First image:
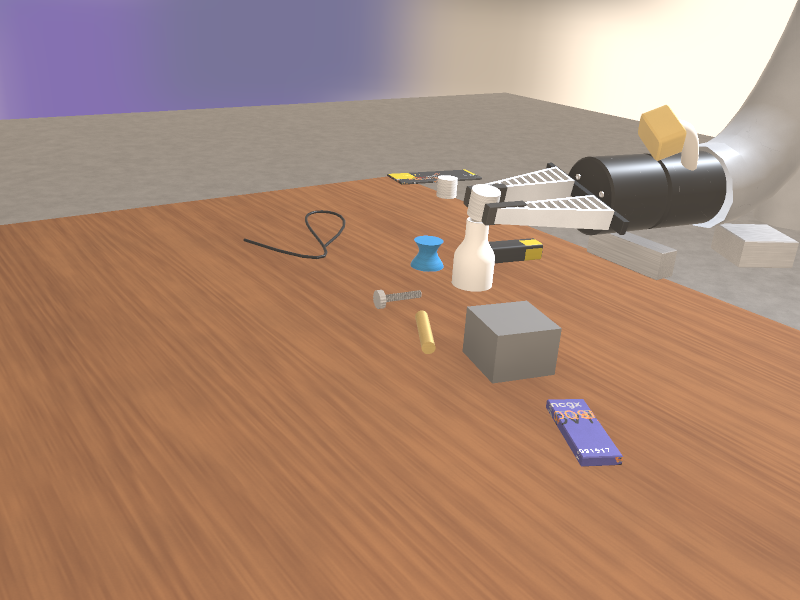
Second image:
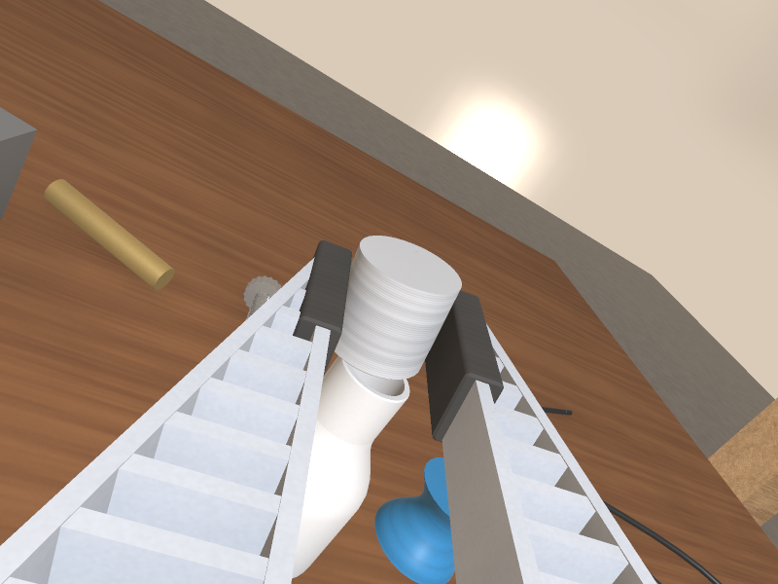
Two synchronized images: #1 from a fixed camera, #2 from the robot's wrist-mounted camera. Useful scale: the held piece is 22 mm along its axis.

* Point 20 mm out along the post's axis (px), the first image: (480, 195)
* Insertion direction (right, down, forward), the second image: [-0.55, 0.75, 0.38]
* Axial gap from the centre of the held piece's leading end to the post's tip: 4.9 mm
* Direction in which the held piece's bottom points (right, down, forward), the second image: [-0.37, 0.83, 0.42]
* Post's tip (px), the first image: (478, 219)
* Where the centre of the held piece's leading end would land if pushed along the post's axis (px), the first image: (480, 221)
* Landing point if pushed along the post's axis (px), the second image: (361, 362)
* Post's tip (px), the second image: (377, 371)
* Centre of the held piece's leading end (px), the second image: (373, 346)
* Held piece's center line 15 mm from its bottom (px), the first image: (484, 198)
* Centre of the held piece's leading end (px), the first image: (481, 215)
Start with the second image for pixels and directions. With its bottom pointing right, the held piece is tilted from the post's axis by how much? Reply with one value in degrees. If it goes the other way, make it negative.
+11
